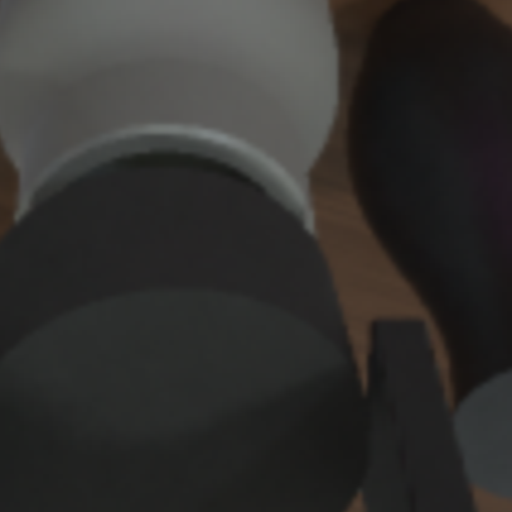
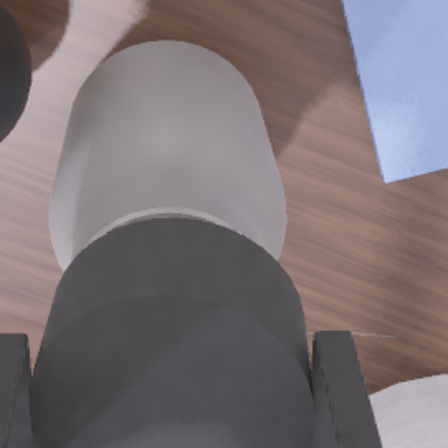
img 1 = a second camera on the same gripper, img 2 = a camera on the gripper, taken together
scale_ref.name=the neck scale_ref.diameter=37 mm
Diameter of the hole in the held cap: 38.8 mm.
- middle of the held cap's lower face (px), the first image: [154, 317]
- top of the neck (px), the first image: [164, 248]
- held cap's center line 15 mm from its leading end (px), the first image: [163, 410]
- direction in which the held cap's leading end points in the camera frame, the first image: [-0.05, -0.41, 0.91]
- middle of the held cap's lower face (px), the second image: [177, 327]
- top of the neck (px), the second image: [169, 304]
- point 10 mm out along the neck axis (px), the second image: [169, 335]
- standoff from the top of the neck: 10.0 mm
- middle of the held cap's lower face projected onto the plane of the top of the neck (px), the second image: [176, 296]
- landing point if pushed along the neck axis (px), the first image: [154, 258]
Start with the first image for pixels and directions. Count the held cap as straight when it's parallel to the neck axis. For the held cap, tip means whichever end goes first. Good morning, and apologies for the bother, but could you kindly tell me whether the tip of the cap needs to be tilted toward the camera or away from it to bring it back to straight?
Toward
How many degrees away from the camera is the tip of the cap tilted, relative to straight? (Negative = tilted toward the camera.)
5°
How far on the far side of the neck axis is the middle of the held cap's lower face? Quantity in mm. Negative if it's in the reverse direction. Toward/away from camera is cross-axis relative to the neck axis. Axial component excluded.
+1.6
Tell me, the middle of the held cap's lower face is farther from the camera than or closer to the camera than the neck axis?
farther
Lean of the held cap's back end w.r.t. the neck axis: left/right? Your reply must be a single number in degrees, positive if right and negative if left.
+4
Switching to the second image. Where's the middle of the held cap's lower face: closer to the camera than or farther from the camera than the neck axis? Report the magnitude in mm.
1.5 mm closer
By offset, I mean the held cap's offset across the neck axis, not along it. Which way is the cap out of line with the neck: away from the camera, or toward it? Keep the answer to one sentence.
It is out of line toward the camera.
